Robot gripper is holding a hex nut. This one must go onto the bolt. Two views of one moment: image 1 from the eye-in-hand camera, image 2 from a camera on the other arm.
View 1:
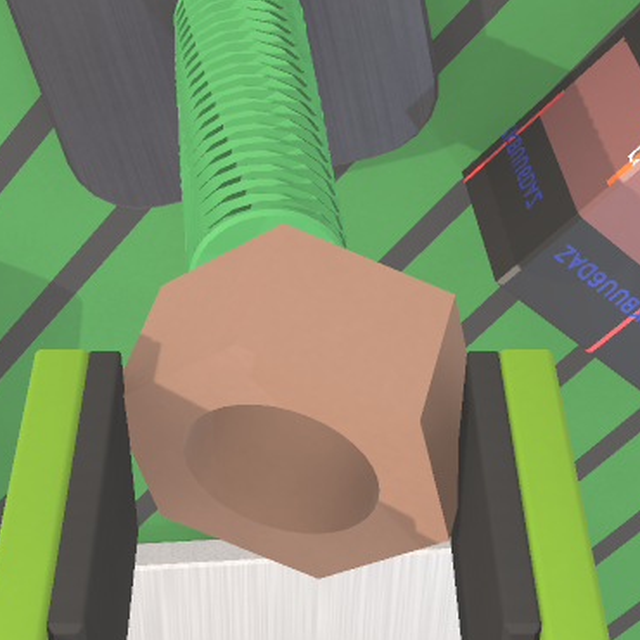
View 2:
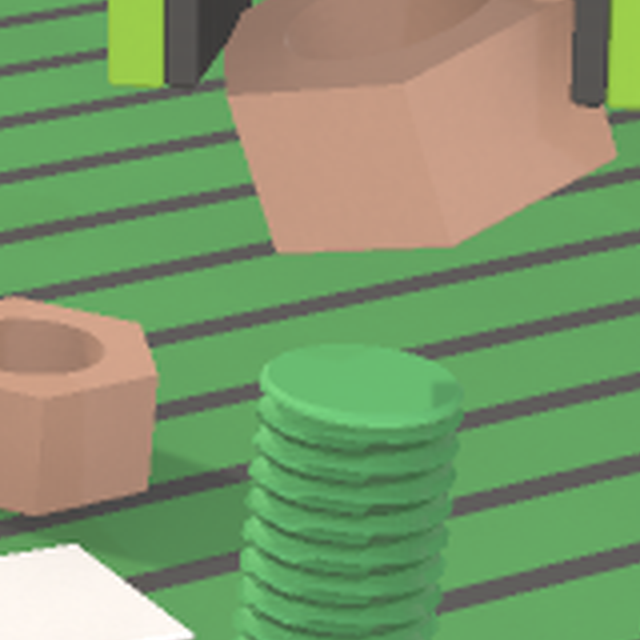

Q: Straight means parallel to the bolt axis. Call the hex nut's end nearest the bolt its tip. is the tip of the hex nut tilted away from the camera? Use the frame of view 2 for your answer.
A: yes
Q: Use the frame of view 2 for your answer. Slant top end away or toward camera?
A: away
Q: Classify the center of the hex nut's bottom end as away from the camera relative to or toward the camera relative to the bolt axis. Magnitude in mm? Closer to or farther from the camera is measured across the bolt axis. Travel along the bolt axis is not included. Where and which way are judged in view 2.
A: away, 3.8 mm
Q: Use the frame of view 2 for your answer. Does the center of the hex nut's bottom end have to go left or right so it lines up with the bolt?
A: left
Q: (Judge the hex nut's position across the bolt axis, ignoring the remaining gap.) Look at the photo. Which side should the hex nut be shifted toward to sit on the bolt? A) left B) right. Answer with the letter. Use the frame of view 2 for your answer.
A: A
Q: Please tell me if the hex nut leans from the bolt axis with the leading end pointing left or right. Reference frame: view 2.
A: right
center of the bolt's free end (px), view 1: (269, 278)
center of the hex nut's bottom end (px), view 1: (322, 349)
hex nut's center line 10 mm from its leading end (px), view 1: (292, 437)
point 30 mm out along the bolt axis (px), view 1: (296, 502)
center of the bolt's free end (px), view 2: (362, 378)
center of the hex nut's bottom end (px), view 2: (439, 169)
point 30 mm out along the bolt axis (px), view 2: (404, 1)
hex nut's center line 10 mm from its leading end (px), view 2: (404, 51)
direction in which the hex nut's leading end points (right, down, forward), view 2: [0.36, 0.84, 0.41]
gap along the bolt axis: 16.1 mm
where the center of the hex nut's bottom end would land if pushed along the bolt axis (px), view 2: (416, 366)
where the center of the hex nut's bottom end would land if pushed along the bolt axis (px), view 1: (305, 240)
